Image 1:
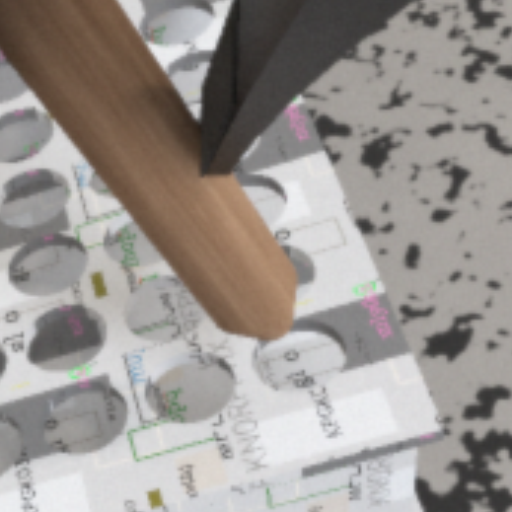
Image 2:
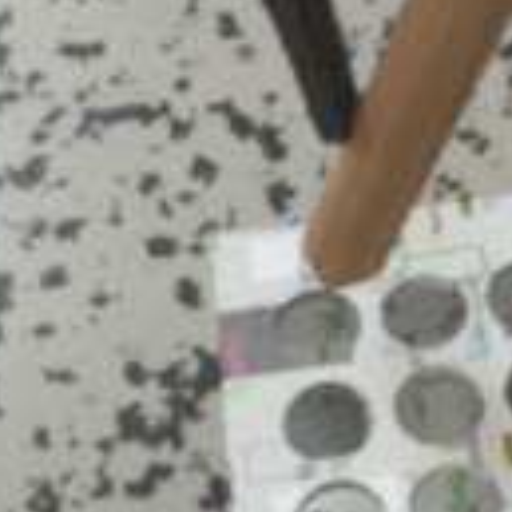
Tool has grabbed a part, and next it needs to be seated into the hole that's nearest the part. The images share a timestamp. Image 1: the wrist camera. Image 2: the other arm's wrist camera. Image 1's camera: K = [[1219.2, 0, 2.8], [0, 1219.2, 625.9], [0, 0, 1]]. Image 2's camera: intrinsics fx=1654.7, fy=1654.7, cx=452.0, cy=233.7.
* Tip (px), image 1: (275, 325)
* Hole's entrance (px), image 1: (299, 355)
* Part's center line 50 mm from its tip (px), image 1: (124, 117)
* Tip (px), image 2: (331, 275)
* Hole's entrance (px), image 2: (317, 326)
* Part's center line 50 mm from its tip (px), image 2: (415, 97)
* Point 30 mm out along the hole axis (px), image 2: (297, 230)
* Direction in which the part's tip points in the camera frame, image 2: [-0.31, 0.55, 0.78]
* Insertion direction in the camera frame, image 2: [0.04, 0.57, 0.82]
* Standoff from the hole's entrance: 1.20 cm
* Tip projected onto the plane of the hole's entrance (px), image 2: (337, 312)
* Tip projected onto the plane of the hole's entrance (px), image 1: (280, 372)
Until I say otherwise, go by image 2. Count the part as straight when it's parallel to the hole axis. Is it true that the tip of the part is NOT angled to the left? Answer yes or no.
no
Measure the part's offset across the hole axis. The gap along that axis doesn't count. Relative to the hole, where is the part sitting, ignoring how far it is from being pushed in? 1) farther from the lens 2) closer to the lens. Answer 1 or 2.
1
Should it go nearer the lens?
Yes
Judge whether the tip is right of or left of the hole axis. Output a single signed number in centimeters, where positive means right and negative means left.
+0.41
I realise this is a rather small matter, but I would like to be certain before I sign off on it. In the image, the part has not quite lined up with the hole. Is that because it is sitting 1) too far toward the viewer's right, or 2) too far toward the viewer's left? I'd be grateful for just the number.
1
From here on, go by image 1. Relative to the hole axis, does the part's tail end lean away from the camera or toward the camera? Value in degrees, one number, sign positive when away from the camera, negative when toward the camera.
-2
